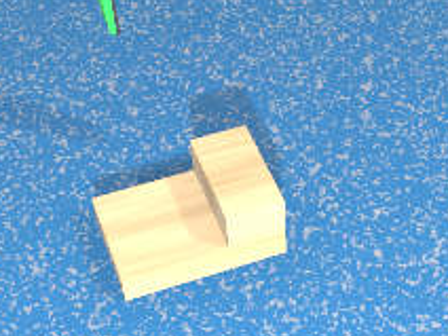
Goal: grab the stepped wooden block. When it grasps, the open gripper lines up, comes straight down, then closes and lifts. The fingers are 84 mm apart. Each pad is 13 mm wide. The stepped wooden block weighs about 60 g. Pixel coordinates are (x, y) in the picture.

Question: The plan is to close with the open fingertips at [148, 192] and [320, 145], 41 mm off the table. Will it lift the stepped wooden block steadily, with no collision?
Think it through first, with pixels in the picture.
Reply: Way in: clear.
Between the pads: nothing. They close 4 mm short of it.
Answer: No
